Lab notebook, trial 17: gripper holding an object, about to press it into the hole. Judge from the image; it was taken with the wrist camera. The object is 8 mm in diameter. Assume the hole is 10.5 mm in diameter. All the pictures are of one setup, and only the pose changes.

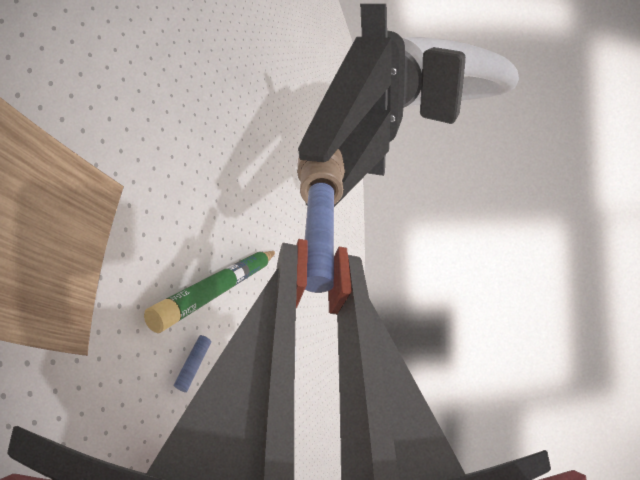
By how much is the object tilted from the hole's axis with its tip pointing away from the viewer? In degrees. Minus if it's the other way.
-7
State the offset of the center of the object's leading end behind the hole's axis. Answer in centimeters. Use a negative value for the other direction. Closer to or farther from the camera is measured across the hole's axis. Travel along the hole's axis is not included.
-0.79
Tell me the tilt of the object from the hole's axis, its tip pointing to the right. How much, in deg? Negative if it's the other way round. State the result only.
3
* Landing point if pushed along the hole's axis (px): x=320, y=172
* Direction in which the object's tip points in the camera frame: [0.03, -0.77, 0.64]

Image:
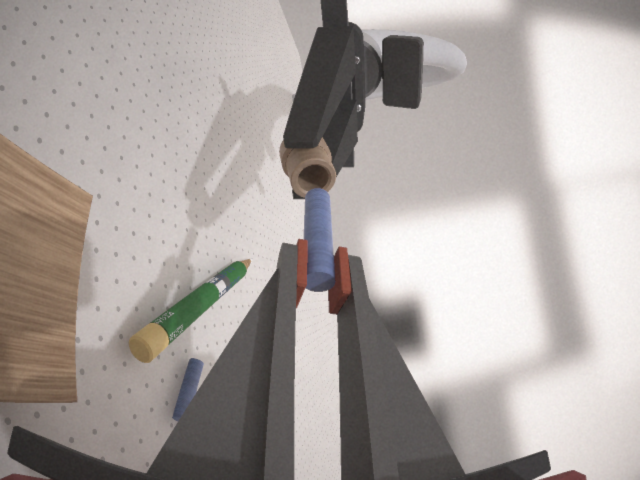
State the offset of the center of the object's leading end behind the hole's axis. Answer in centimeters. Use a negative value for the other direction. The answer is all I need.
0.23
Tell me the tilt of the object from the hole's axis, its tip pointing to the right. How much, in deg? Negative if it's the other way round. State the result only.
11
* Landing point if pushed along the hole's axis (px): x=313, y=186
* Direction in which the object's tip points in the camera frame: [-0.01, -0.70, 0.71]
